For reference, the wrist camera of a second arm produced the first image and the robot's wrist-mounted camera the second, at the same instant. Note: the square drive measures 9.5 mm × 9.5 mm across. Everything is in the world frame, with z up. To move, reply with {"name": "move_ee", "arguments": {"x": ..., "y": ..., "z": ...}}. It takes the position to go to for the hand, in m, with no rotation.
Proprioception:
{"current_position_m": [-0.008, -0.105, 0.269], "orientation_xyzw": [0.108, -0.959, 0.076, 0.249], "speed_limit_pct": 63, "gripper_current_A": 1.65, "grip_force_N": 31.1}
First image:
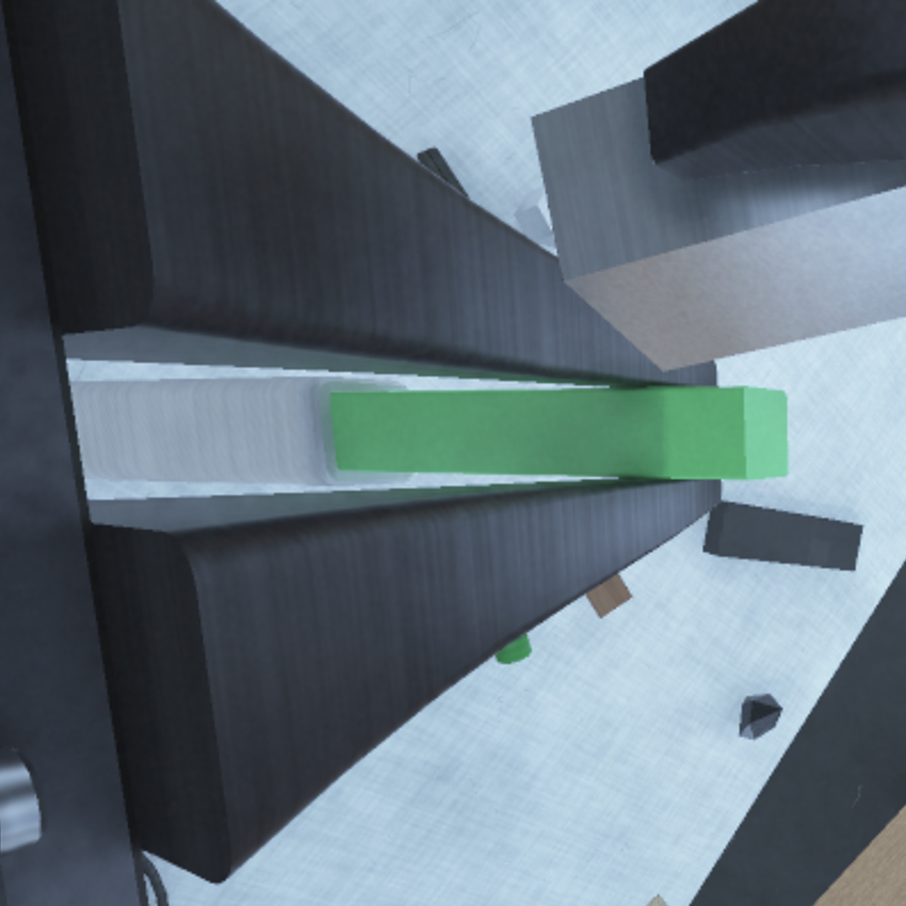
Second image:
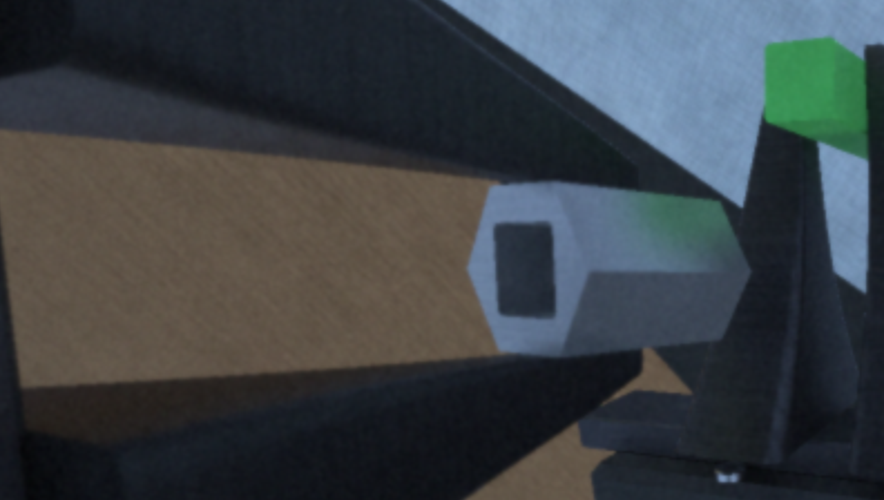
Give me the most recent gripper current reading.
1.65 A

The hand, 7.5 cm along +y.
{"name": "move_ee", "arguments": {"x": -0.008, "y": -0.030, "z": 0.269}}
